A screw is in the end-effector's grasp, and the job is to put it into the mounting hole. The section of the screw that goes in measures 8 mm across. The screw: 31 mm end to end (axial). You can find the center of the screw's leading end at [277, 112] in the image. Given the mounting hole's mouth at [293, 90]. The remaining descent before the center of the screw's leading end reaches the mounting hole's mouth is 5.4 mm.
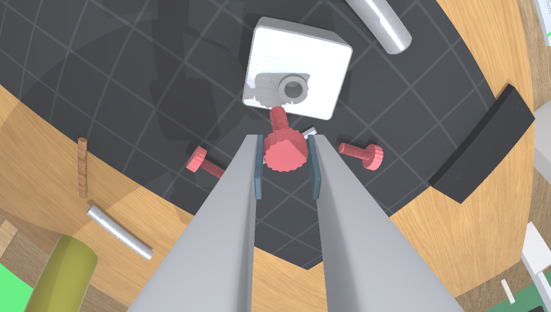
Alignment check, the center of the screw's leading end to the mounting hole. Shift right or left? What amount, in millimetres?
Right, 9 mm
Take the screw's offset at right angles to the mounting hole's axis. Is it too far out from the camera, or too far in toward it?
Too far out from the camera, 9 mm.
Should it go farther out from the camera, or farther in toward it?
Farther in toward the camera, 9 mm.
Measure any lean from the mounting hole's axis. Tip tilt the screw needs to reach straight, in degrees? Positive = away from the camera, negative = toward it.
+11°
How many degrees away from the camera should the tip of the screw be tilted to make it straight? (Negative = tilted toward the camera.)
11°
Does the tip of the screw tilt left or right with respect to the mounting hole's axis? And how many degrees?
Left, 6°
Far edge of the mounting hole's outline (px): [294, 98]
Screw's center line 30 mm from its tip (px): [286, 154]
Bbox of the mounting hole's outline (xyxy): [284, 82, 302, 98]
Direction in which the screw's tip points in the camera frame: [-0.12, -0.71, 0.69]
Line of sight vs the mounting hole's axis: 22°
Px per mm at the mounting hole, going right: 2.0
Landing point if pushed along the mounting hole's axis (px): [277, 107]
